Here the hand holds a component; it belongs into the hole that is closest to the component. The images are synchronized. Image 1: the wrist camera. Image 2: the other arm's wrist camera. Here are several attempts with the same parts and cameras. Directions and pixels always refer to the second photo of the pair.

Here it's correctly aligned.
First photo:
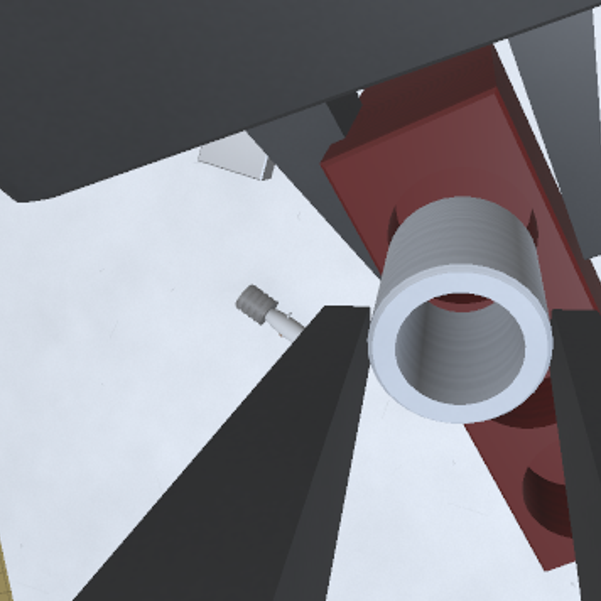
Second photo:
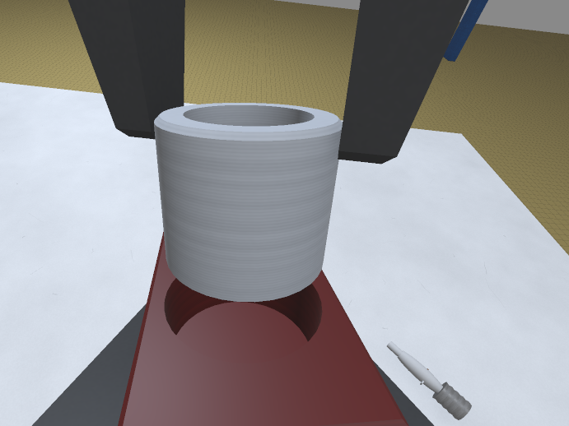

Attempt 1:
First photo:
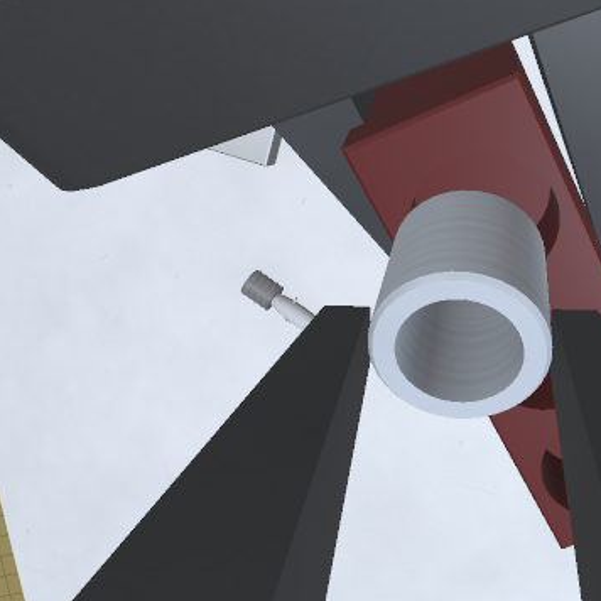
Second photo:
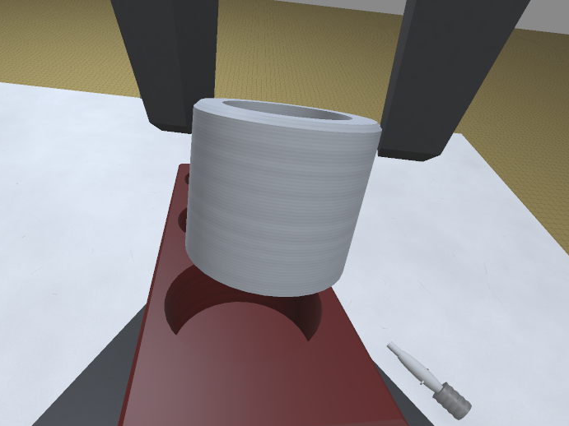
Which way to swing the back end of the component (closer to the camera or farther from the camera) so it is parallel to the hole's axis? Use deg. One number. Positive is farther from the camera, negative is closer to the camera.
-3

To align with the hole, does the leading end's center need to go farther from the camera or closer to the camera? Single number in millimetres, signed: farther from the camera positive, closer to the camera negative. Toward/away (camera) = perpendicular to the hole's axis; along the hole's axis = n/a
0.1
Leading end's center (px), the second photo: (263, 246)
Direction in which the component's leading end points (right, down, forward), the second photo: [-0.11, 0.92, 0.37]
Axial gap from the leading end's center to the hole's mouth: 11.8 mm

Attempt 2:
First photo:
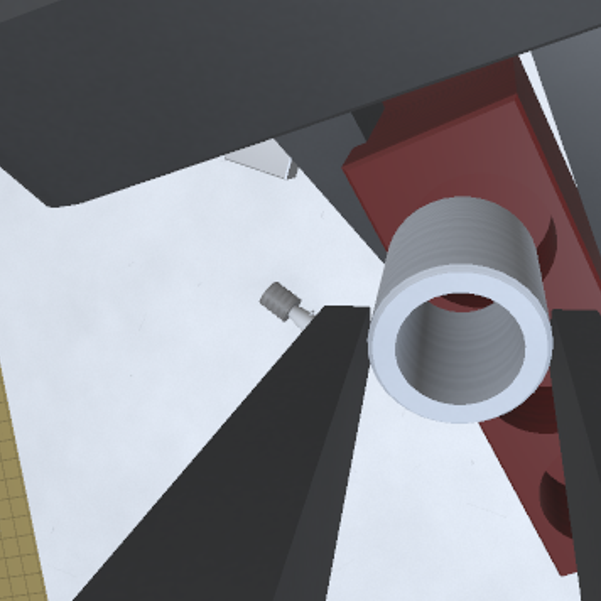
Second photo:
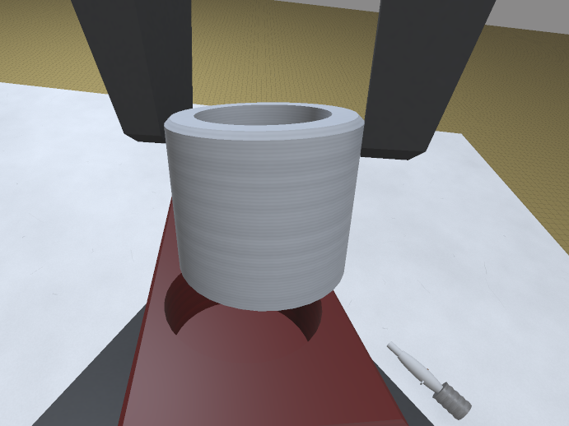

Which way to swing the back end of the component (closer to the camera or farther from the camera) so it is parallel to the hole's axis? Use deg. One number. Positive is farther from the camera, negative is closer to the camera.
0

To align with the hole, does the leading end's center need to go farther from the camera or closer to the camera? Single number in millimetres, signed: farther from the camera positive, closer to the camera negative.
2.2
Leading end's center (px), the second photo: (260, 254)
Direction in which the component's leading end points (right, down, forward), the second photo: [0.03, 0.91, 0.40]
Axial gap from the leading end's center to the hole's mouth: 11.5 mm
